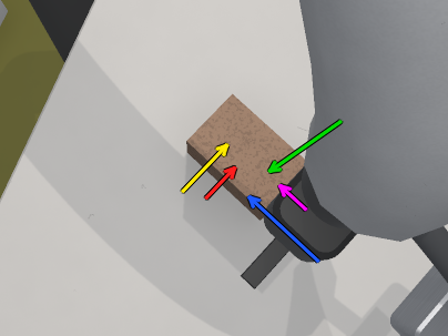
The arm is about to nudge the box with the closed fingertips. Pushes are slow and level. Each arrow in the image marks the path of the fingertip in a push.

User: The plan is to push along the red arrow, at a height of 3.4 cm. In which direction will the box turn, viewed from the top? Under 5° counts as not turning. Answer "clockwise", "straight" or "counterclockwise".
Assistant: straight
